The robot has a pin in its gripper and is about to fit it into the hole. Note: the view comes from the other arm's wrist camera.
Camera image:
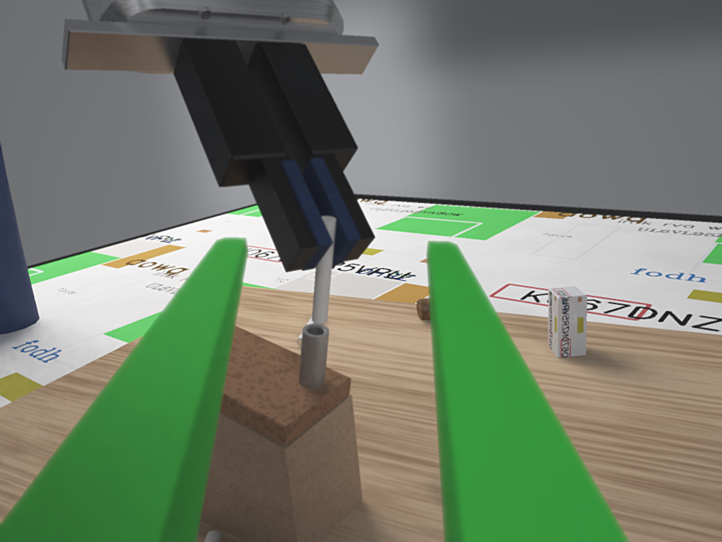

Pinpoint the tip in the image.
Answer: [319, 320]
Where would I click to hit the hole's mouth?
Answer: [315, 330]
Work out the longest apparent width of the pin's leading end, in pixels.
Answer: 16
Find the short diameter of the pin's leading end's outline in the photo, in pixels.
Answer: 8
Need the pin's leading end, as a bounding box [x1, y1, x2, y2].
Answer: [311, 316, 327, 323]
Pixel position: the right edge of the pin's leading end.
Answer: [327, 320]
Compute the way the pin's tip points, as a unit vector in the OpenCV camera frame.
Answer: [-0.10, 0.91, 0.40]
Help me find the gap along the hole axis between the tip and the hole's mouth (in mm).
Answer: 5
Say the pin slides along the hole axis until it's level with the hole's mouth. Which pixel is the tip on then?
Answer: [318, 330]
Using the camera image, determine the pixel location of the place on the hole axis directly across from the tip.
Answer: [316, 319]
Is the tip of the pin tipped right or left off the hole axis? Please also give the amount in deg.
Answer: 0.0°
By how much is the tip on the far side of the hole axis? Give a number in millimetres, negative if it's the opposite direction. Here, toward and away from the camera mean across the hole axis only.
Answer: 0
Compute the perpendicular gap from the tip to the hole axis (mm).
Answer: 1
